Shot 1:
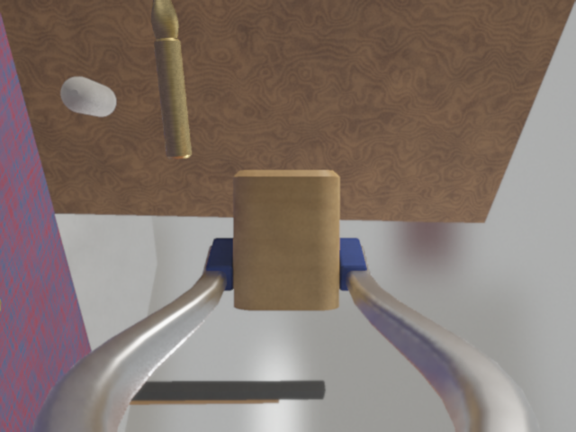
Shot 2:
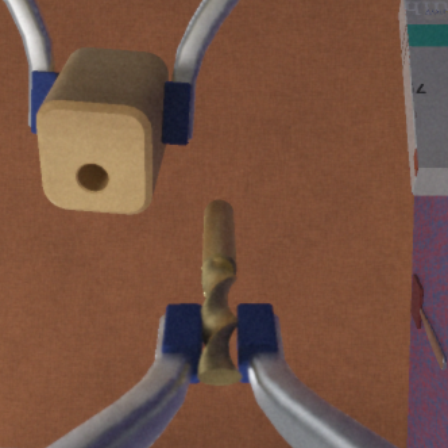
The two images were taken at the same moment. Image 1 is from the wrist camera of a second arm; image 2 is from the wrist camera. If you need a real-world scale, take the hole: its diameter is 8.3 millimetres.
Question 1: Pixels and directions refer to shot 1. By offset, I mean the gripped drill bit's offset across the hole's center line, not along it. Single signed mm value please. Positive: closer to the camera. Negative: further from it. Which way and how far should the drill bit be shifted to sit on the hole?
7.5
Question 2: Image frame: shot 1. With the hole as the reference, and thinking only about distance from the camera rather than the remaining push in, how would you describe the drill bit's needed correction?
Closer to the camera
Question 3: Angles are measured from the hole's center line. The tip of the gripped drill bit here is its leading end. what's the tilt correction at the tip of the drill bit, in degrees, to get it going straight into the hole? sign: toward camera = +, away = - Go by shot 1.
+10°
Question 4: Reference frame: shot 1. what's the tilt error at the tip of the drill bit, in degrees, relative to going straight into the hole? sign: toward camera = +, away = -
-10°
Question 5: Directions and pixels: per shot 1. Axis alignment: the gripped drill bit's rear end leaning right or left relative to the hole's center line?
Left
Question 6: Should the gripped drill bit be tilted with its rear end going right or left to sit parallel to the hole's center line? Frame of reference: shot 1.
Right
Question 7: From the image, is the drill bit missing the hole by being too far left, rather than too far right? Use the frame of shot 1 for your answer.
Yes
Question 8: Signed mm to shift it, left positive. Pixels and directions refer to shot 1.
-33.4 mm
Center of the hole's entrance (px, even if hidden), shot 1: (288, 173)
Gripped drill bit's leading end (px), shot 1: (179, 157)
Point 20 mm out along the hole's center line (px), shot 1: (288, 107)
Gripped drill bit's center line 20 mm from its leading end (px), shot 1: (172, 91)
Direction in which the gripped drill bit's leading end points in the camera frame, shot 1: [0.06, 0.97, 0.22]
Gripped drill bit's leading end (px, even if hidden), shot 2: (219, 212)
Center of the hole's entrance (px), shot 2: (93, 178)
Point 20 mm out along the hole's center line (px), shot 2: (77, 219)
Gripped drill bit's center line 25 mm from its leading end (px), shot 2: (219, 252)
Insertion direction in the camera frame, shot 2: [0.05, -0.61, 0.79]
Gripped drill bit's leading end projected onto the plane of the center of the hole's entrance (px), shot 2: (220, 202)
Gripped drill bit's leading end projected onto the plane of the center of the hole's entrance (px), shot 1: (179, 174)
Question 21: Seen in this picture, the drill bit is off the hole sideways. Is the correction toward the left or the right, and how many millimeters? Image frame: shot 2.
Toward the left, 34.1 mm
